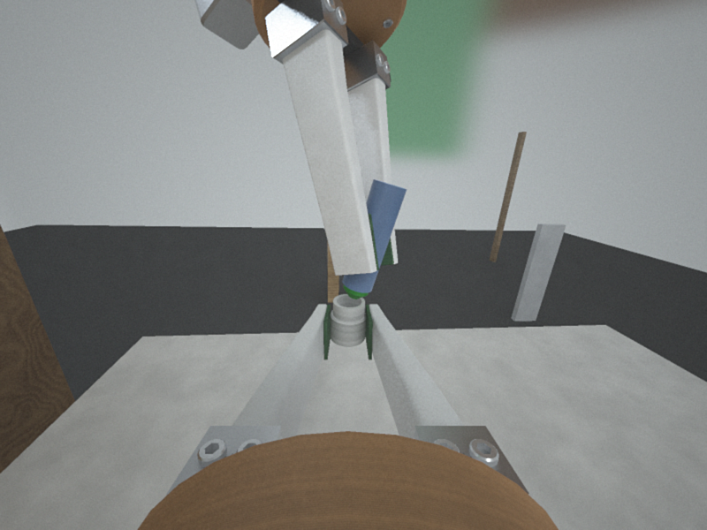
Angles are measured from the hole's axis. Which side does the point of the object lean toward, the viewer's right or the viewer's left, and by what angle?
The viewer's left, 13.6°
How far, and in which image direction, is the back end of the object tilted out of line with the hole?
13.6° to the right
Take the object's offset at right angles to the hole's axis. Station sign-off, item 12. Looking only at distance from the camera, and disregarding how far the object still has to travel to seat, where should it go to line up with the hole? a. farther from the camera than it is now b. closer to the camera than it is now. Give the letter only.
a
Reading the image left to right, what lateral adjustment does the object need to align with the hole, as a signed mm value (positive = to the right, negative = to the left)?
-2 mm
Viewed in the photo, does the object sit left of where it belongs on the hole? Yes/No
No
